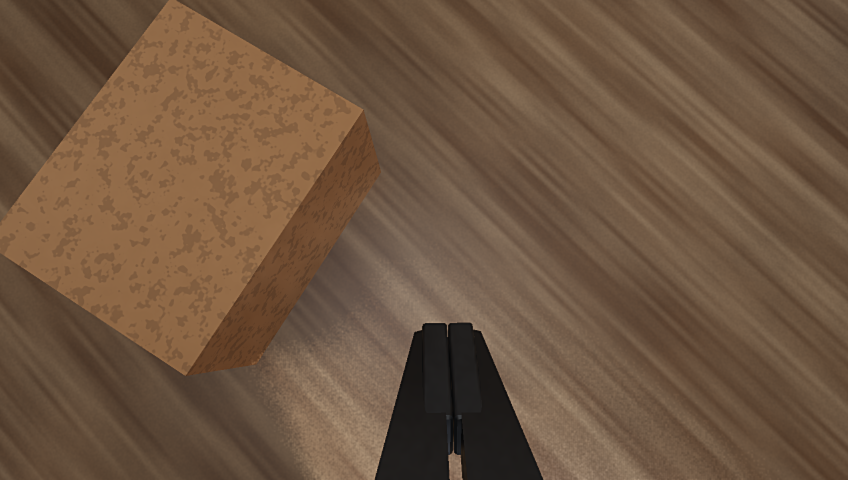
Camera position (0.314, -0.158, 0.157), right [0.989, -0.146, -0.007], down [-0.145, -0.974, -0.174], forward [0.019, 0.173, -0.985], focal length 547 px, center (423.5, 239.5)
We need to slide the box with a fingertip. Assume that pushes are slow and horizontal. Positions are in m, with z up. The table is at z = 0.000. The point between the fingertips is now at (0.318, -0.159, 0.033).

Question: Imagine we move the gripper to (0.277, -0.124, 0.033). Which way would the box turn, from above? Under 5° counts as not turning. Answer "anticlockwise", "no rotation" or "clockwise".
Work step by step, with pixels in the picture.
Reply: The push goes from (447, 339) to (249, 215).
In the picture, it goes mostly left.
The center of mass is at (218, 201). Projected to the push's height, it's at (202, 190).
The push's line passes through the center of mass.
Pushing left, through the center of mass, slides it with almost no turn.
Answer: no rotation
